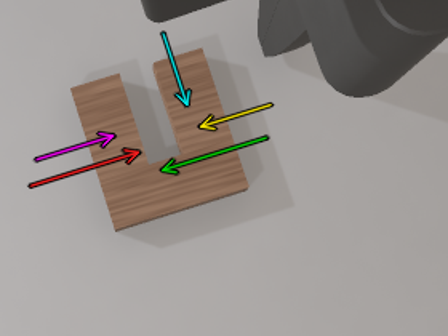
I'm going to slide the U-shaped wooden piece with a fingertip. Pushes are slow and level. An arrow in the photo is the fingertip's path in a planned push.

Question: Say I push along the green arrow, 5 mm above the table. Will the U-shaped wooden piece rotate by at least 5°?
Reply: Yes.
